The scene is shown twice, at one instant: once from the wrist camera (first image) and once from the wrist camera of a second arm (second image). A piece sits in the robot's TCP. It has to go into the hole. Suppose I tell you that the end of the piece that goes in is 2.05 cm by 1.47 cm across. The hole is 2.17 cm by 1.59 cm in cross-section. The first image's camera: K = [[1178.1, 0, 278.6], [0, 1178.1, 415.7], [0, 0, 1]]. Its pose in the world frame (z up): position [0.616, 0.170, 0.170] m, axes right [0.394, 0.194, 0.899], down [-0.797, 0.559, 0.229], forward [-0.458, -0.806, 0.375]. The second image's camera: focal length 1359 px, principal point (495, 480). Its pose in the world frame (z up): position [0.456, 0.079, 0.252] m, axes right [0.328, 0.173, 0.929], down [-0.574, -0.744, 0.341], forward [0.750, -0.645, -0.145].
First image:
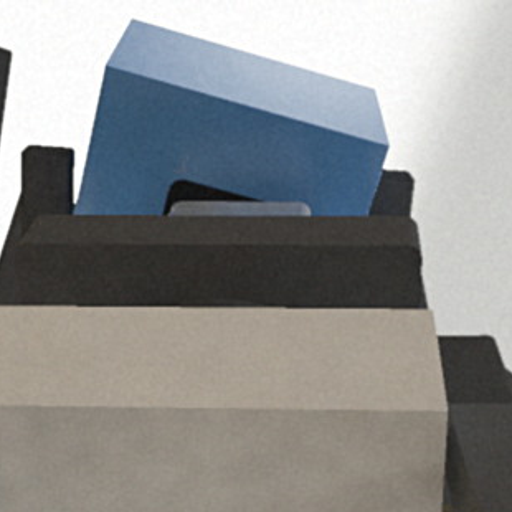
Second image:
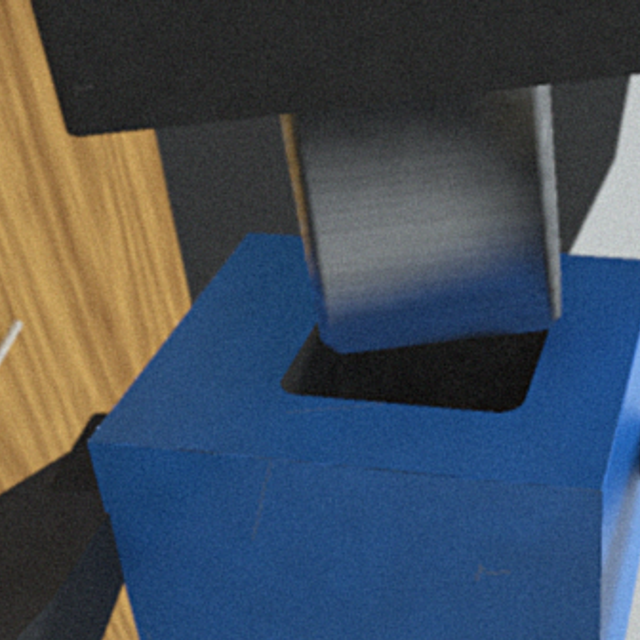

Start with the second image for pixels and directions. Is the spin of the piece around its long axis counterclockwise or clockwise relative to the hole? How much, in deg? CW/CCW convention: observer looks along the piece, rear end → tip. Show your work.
Across its tip, its midline runs from (329, 314) to (549, 289)
Matched to the hole, that would run from (334, 298) to (548, 305)
So it's rolled about 17° counterclockwise
So: 17° counterclockwise
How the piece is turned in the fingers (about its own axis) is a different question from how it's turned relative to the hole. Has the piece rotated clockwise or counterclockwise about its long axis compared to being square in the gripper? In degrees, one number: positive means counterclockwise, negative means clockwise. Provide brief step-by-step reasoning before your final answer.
Across its tip, its midline runs from (329, 314) to (549, 289)
Square in the fingers, that would run from (329, 314) to (549, 289)
So it's rolled about 0°
So: 0
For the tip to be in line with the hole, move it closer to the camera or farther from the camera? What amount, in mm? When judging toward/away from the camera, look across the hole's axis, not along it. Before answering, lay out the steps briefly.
The second image: tip at (439, 301), hole at (417, 355)
The first image: tip at (242, 246), hole at (228, 242)
Let g be the gap along the axis, d the offset away from the second image's camera, and s the offset to the right in the second image
s ≈ 2.3 mm
In the second image it looks 4.5 mm out along the axis: 0.85 g + 0.52 d - 0.01 s = 4.5
In the first image it looks 0.4 mm out along the axis: 0.37 g - 0.92 d - 0.13 s = 0.4
Solving: g = 4.6 mm, d = 1.1 mm
So: 1.1 mm closer
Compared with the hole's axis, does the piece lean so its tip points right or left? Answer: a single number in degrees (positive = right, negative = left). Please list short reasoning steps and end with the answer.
Tip at (439, 301)
20 mm back along its center line: (412, 79)
If it were straight, that would be at (424, 79)
The difference has a component of 12.2 px left
At about 12.62 px/mm, that's 12.2 / 12.62 = 1.0 mm
Its rear end leans asin(1.0 / 20) = 3° that way, so its tip points right
So: 3
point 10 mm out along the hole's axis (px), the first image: (225, 267)
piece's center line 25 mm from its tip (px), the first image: (226, 315)
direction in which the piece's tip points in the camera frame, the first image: [0.05, -0.48, 0.87]
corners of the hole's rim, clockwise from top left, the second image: (328, 302), (553, 320), (520, 415), (272, 393)
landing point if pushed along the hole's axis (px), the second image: (442, 347)
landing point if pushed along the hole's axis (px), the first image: (243, 235)
